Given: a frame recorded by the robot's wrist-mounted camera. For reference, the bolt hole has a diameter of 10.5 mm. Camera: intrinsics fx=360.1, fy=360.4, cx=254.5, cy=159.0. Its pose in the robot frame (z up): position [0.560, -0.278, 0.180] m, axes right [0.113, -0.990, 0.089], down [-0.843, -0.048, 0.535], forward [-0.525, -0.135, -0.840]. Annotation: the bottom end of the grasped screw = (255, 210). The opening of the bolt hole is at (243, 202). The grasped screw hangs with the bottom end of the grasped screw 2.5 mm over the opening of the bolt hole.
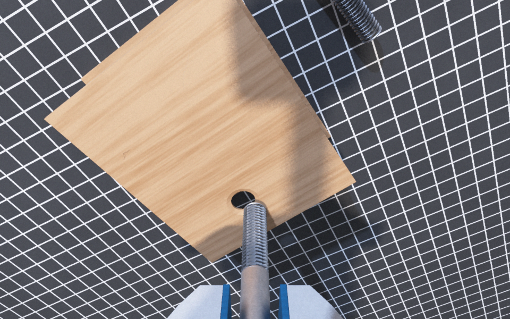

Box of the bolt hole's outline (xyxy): [231, 192, 255, 211]
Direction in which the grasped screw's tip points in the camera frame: [0.00, -0.54, 0.84]
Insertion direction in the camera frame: [-0.09, -0.54, 0.84]
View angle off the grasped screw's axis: 41°
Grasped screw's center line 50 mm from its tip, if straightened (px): (269, 314)
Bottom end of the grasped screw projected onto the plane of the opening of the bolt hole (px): (254, 206)

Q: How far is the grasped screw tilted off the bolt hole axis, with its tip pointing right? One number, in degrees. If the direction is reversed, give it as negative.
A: 5

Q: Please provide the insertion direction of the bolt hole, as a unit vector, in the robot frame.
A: [0.00, 0.00, -1.00]

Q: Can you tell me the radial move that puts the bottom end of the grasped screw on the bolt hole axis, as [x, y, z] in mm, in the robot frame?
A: [2.4, 5.1, 0.0]

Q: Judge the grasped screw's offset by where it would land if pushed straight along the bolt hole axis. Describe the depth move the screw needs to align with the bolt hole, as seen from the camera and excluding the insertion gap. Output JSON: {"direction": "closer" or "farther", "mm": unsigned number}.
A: {"direction": "closer", "mm": 3.3}

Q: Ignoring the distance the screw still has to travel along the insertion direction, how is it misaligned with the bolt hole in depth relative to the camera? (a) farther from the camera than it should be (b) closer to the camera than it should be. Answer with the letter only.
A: a

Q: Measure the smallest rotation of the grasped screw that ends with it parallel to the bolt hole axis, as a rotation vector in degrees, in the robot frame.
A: [5, 1, 0]

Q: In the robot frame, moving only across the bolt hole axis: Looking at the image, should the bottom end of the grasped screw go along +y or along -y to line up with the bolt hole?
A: +y

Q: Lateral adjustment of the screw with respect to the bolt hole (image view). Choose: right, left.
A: Left

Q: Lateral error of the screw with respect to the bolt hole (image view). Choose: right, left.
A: Right

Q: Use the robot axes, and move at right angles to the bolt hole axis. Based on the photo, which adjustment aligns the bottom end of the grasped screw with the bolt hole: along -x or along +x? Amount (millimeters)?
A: +x, 2.4 mm
